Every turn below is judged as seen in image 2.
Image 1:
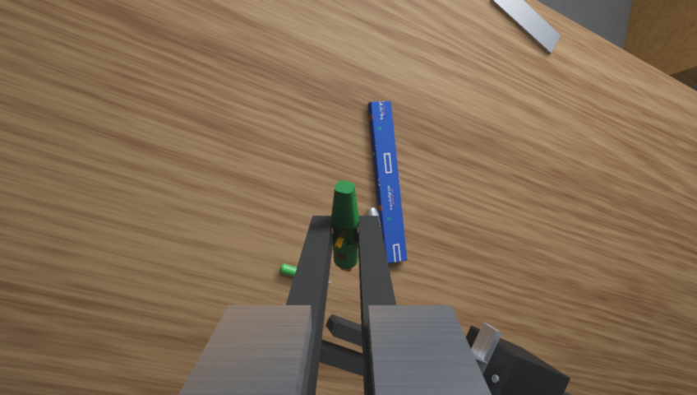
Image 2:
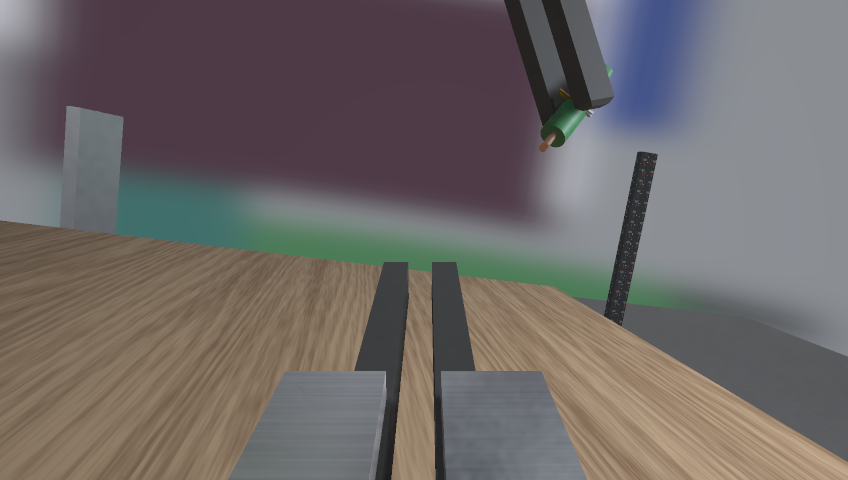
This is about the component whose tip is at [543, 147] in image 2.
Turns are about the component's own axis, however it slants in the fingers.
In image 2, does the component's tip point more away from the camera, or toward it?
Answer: Toward
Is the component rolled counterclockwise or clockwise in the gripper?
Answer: Counterclockwise
